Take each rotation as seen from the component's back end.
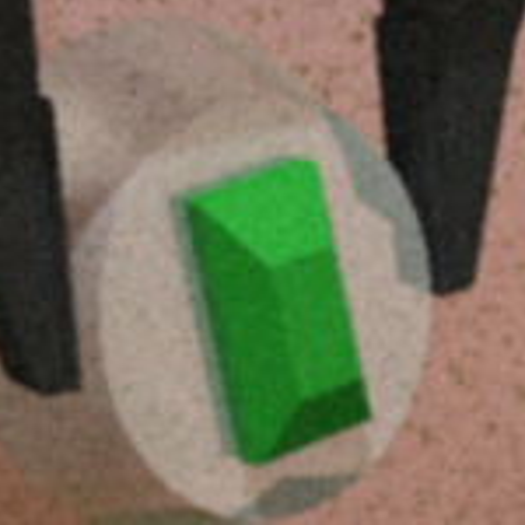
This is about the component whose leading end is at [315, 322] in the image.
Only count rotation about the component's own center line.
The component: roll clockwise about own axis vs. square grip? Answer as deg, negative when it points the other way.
6.6
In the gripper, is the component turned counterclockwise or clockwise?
Clockwise
